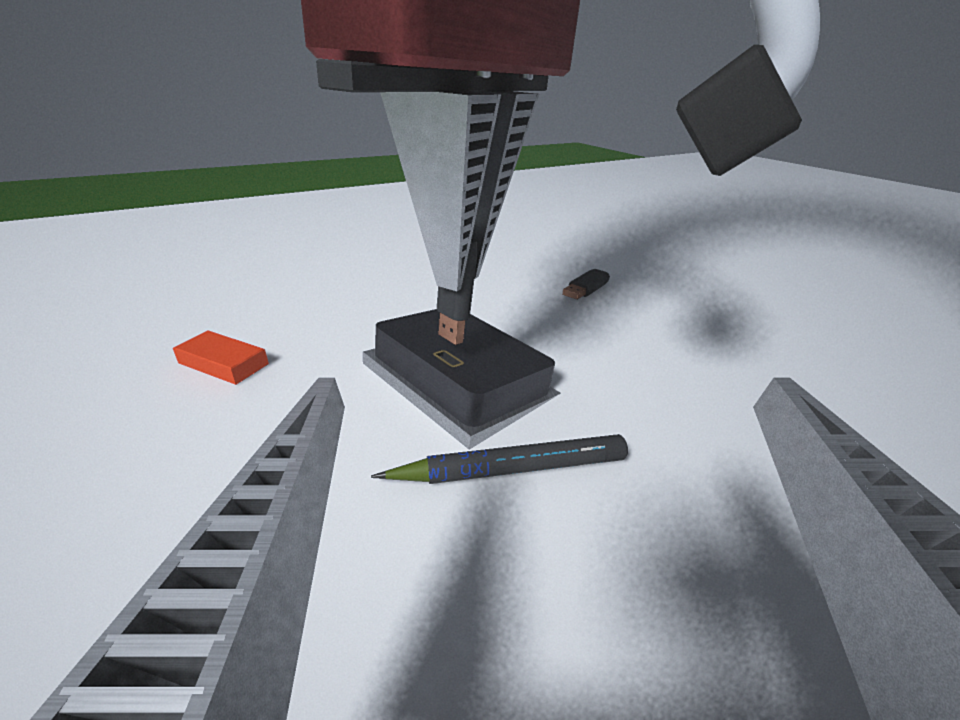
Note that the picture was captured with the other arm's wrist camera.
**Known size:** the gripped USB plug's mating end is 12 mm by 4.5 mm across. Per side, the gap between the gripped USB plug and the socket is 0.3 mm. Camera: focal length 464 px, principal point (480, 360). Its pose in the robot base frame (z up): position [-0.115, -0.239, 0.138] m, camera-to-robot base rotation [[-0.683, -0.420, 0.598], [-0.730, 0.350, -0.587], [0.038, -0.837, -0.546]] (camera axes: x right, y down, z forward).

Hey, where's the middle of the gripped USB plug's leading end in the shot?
(450, 338)
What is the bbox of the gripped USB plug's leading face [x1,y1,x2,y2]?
[438, 332, 463, 345]
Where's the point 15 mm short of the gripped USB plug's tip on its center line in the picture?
(453, 307)
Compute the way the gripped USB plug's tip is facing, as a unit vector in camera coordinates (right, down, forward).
[-0.12, 0.87, 0.47]
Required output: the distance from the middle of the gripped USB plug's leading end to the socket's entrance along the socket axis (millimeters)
10.1
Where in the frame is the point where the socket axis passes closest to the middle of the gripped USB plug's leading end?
(450, 338)
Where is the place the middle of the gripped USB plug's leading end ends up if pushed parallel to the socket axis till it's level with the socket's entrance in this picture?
(448, 358)
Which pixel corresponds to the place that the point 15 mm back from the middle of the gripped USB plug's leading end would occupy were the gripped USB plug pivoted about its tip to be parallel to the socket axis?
(453, 307)
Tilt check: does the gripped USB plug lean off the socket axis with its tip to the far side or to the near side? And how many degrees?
0°
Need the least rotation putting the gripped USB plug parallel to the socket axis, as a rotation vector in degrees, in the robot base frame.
[0, 0, 0]
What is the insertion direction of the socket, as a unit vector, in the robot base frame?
[0.00, 0.12, -0.99]
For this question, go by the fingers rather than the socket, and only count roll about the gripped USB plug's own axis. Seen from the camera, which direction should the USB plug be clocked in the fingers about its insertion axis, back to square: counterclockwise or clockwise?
counterclockwise
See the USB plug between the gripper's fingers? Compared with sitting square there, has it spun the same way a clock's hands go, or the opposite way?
It has spun the same way as a clock's hands, by 20°.
